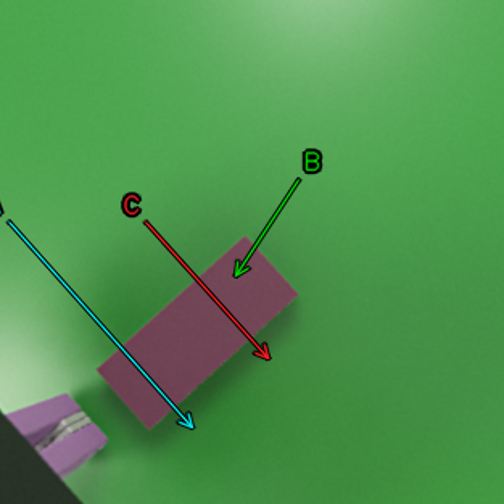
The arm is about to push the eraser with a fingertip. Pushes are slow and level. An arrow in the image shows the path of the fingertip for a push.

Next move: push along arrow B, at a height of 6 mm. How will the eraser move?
It slides along with almost no turn.
